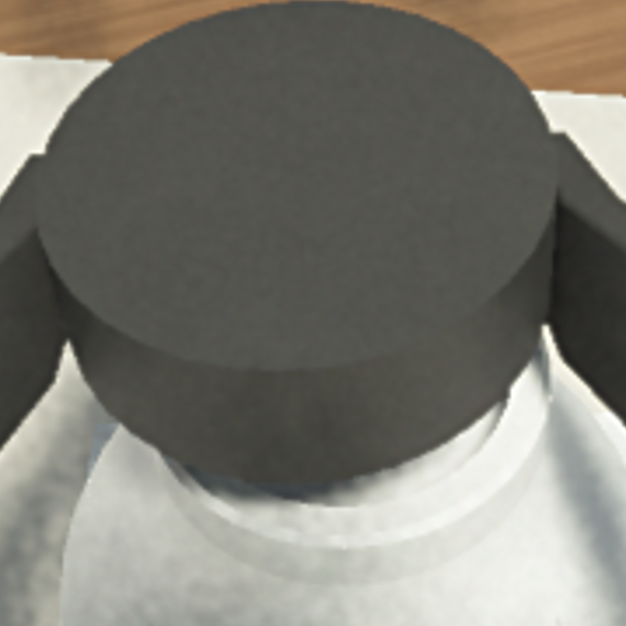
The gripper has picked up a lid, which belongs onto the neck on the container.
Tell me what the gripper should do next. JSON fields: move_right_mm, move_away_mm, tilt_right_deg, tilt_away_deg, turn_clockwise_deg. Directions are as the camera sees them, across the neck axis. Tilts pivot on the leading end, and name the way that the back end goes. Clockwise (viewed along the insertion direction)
{"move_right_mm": 3.9, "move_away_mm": 0.2, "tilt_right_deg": 1, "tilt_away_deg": 0, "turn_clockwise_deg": 0}
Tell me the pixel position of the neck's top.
[345, 360]
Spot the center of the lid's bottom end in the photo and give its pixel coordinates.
[307, 277]
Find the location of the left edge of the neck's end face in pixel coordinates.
[149, 375]
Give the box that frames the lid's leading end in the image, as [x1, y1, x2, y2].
[66, 114, 549, 484]
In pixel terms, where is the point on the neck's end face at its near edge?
[360, 533]
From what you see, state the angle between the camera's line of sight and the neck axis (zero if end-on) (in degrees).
38 degrees
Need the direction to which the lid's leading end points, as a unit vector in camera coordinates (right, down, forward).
[0.05, 0.75, 0.66]
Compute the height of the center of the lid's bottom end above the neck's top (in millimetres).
16.3 mm
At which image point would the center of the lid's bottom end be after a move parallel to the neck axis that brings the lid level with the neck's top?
[314, 364]
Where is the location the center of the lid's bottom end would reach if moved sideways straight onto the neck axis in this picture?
[339, 273]
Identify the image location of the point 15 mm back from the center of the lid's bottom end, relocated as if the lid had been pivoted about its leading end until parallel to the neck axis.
[299, 186]
